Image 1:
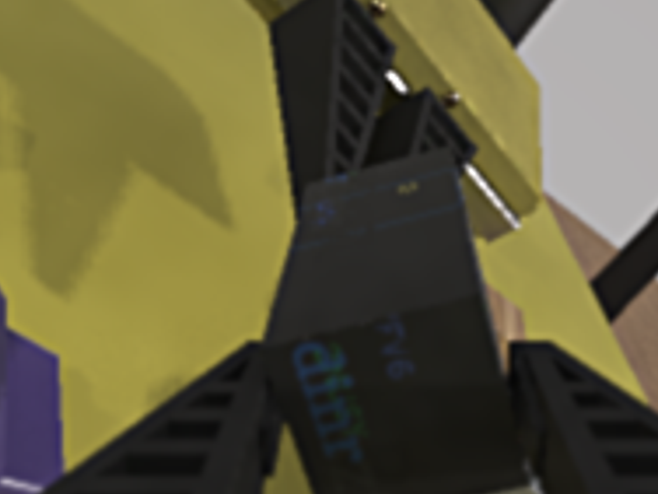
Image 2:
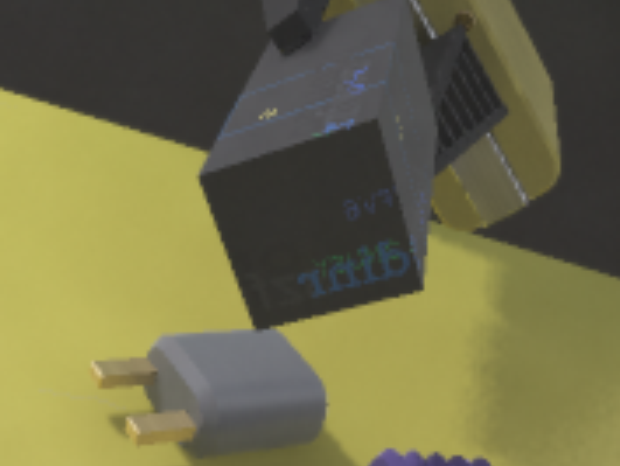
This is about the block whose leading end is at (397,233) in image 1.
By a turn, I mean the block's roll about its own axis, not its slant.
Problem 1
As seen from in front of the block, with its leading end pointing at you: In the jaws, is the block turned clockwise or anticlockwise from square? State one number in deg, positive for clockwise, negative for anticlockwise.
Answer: 16
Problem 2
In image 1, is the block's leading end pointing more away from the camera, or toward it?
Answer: away
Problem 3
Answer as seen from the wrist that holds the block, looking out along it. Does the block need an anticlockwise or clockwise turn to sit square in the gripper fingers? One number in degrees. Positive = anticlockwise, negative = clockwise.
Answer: -16
